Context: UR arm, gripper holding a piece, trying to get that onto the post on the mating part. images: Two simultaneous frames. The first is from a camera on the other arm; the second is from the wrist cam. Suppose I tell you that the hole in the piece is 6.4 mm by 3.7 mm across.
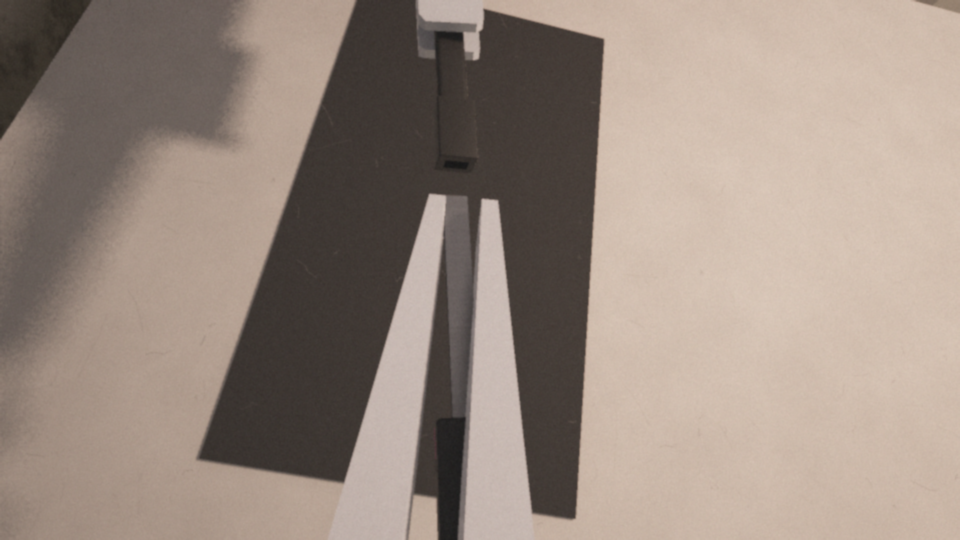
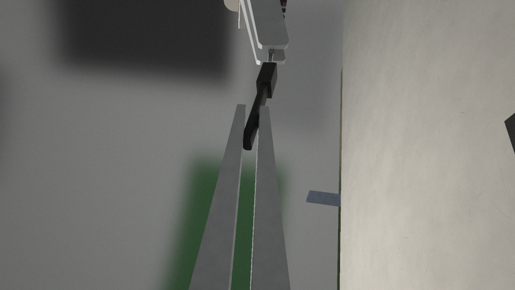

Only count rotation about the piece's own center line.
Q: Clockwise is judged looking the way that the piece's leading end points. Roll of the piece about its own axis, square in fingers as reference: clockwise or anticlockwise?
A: Anticlockwise
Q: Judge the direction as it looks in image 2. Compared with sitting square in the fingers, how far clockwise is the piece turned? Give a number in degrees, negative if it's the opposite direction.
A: -8.7
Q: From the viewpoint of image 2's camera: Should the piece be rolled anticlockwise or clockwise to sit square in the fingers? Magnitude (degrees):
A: 8.7° clockwise
